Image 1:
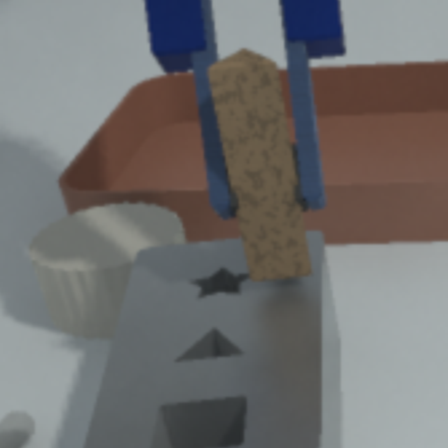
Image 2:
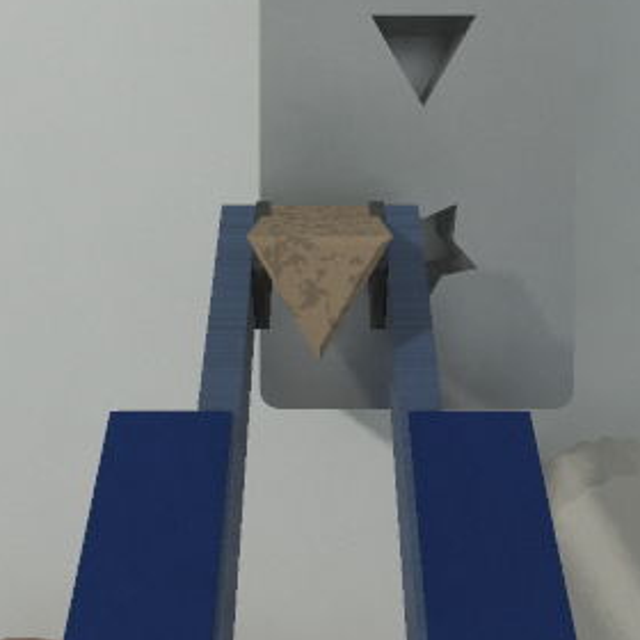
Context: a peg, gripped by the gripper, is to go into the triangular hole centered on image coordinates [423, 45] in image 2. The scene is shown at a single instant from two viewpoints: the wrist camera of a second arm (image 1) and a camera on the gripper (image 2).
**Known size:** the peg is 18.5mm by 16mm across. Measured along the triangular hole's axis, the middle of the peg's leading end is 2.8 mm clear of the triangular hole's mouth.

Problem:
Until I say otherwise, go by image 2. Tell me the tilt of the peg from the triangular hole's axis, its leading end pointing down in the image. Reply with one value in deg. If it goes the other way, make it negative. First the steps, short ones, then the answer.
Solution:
Leading end at (320, 233)
50 mm back along its center line: (319, 266)
If it were straight, that would be at (320, 254)
The difference has a component of 12.8 px down in the image
At about 7.23 px/mm, that's 12.8 / 7.23 = 1.8 mm
Its top leans asin(1.8 / 50) = 2° that way, so its leading end points up in the image
Answer: -2
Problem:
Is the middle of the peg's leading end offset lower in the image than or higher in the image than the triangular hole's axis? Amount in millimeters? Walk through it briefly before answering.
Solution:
Leading end at (320, 233), triangular hole at (423, 45)
Gap along the axis ≈ 2.8 mm
Pushed straight in, it lands at (320, 232)
Its miss has a component of 186.7 px down in the image
Scale that way ≈ 5.28 px/mm
Offset = 186.7 / 5.28 = 35.4 mm
Answer: 35.4 mm lower
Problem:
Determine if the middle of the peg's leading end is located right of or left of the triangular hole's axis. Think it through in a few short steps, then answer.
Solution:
Leading end at (320, 233), triangular hole at (423, 45)
Gap along the axis ≈ 2.8 mm
Pushed straight in, it lands at (320, 232)
Its miss has a component of 103.0 px left
Scale that way ≈ 5.28 px/mm
Offset = 103.0 / 5.28 = 19.5 mm
Answer: Left
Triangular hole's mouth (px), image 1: (211, 347)
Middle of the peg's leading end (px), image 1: (282, 272)
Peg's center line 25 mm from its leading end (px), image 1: (267, 192)
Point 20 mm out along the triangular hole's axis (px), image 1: (195, 282)
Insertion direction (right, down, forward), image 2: [0.00, -0.03, 1.00]
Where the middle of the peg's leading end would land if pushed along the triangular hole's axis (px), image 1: (284, 281)
